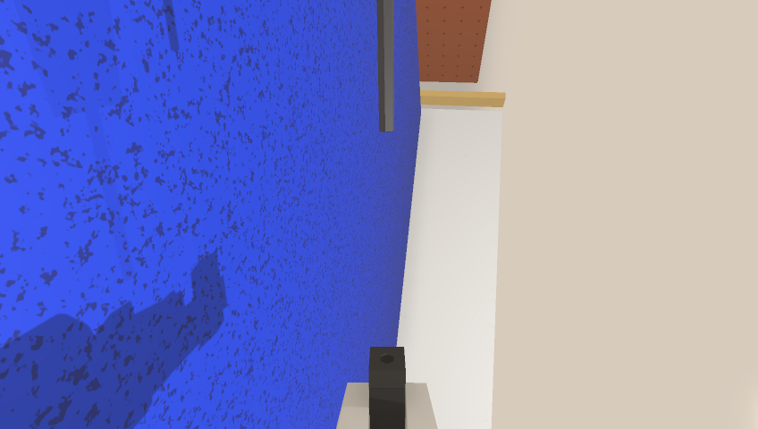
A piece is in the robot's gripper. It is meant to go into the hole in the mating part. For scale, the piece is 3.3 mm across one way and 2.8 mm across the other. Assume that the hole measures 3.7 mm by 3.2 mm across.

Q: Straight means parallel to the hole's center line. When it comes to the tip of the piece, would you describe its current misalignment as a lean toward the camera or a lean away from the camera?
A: Away

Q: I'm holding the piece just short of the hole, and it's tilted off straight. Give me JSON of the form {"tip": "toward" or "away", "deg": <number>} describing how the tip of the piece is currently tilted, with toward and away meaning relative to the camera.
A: {"tip": "away", "deg": 4}

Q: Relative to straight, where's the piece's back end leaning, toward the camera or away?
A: It's leaning toward the camera.

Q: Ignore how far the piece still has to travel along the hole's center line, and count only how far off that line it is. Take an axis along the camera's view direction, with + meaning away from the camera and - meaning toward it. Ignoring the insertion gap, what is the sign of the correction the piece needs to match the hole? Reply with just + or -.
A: +

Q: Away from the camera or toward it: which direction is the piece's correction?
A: Away from the camera.
